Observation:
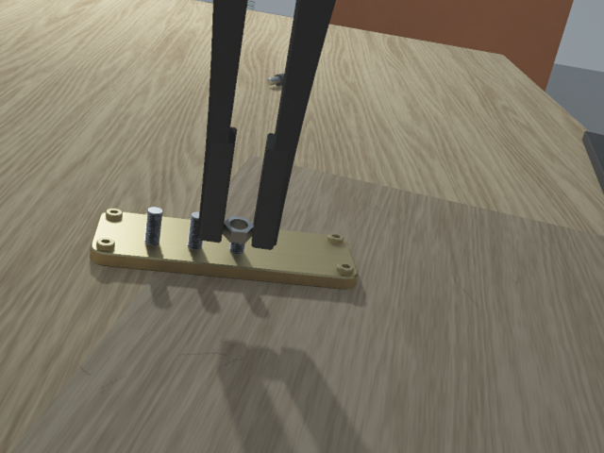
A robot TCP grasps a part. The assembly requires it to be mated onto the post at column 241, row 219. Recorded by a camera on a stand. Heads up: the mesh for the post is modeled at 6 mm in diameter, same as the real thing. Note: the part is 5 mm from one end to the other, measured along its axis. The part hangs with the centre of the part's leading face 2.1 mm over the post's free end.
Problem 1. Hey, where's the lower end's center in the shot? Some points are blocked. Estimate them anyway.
(237, 235)

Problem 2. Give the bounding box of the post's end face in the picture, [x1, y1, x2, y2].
[234, 216, 248, 223]

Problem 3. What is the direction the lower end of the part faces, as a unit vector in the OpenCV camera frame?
[-0.18, 0.82, 0.55]

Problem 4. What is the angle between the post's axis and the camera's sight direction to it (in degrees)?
65°

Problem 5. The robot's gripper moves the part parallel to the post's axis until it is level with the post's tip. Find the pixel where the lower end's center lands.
(236, 240)

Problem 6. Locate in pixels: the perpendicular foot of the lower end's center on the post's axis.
(242, 214)

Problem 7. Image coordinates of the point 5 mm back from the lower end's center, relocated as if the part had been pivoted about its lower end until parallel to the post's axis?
(238, 223)

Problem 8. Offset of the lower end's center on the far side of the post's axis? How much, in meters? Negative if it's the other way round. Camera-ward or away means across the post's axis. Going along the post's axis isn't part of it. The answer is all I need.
-0.019

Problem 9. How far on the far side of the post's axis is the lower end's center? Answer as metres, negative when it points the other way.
-0.019

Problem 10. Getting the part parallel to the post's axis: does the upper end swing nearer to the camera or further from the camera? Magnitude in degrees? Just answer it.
Further, 9°

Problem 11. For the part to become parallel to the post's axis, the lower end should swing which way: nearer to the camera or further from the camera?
Nearer
